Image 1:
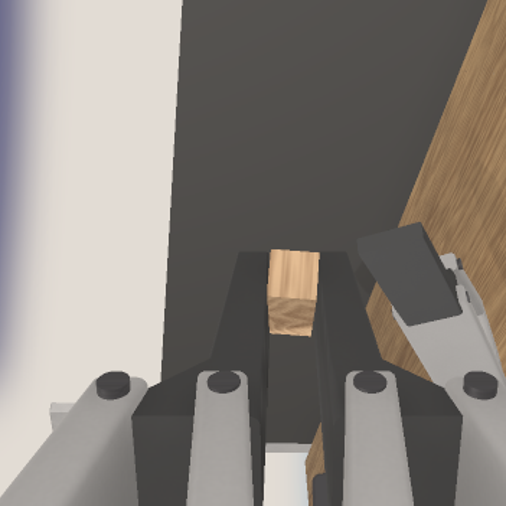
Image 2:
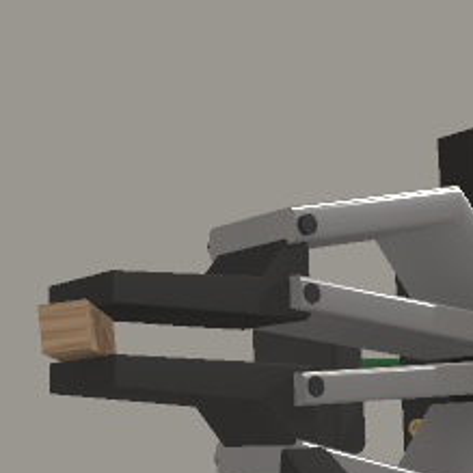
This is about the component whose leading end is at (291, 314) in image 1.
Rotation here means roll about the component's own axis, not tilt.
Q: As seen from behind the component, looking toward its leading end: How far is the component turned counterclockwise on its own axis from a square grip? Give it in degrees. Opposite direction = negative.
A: -4
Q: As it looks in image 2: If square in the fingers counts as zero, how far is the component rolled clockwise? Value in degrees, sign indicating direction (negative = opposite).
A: -4
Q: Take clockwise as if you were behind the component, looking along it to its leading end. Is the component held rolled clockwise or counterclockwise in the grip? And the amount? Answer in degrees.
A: clockwise, 4°
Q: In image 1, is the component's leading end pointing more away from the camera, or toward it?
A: away
